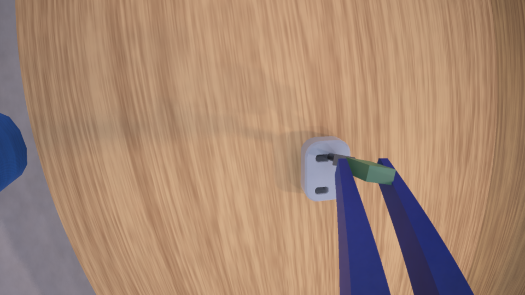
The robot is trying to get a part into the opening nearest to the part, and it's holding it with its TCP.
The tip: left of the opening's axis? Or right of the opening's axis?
right
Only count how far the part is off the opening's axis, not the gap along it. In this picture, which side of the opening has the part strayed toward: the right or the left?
It has strayed toward the right.
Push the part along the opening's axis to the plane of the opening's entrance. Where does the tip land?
(331, 156)
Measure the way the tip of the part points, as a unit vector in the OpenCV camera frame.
[-0.21, -0.13, 0.97]
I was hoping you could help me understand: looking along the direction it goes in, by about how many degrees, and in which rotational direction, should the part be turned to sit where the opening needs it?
14° counterclockwise
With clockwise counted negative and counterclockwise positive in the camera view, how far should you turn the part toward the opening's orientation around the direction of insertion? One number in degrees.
+14°
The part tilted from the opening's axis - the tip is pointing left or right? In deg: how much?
left, 6 degrees
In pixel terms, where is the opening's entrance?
(322, 158)
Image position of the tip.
(331, 156)
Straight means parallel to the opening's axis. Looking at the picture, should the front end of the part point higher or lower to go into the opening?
higher
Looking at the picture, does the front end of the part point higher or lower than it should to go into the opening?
lower
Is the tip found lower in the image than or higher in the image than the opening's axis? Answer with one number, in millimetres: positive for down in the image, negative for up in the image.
-1.0
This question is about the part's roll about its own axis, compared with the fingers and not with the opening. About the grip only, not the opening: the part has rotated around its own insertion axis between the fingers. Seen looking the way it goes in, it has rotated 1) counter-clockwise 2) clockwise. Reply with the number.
2
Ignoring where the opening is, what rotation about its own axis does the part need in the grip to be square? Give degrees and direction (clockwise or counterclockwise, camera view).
11° counterclockwise
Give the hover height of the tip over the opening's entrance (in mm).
0.6 mm
